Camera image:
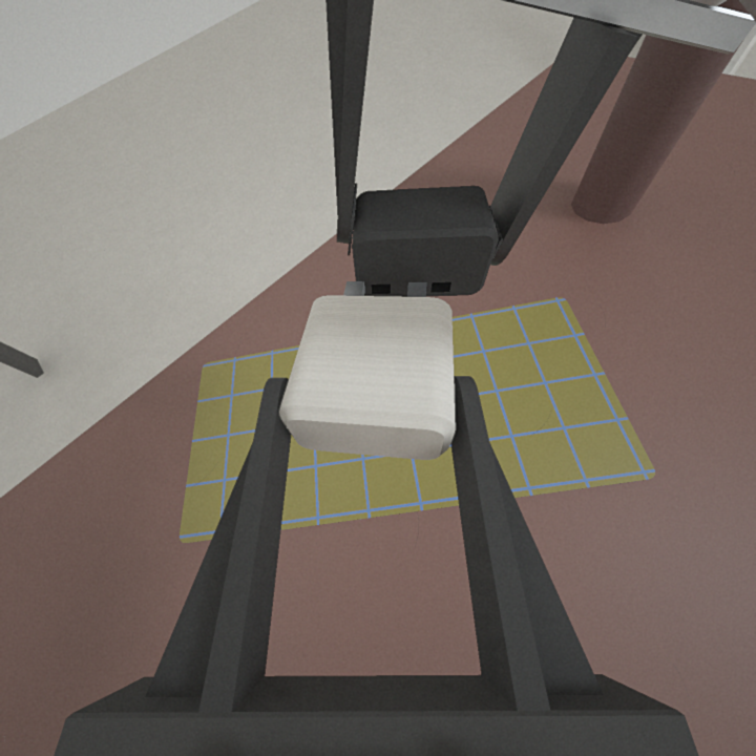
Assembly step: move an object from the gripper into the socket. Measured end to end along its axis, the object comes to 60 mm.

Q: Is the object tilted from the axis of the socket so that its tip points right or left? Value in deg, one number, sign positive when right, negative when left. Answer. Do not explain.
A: +5
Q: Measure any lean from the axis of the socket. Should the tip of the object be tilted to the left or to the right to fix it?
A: The tip should be tilted to the left.
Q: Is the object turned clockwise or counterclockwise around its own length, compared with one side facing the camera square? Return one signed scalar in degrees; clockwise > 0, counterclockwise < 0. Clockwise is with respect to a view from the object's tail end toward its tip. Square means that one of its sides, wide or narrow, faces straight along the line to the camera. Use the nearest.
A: -8
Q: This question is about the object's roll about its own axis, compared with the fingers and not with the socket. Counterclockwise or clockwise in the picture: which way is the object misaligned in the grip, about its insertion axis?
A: counterclockwise
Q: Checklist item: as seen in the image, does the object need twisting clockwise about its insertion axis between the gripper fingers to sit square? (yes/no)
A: Yes
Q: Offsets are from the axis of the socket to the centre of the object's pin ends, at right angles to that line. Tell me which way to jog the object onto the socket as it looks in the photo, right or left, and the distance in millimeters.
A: Right, 8.8 millimeters
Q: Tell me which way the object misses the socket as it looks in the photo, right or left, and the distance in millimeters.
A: Left, 8.8 millimeters
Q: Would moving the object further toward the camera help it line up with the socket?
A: No
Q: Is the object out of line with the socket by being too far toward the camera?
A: Yes
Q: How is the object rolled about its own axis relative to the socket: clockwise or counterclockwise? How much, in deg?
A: 2° counterclockwise
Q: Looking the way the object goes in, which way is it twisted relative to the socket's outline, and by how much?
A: Counterclockwise, 2°
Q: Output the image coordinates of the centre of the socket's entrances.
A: (410, 288)
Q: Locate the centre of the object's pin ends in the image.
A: (386, 285)
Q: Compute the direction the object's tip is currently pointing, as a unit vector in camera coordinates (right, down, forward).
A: [0.13, -0.83, 0.55]
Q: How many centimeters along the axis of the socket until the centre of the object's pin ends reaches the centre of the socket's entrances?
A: 0.20 cm
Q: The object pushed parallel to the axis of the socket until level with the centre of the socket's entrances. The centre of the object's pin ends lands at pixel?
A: (386, 281)
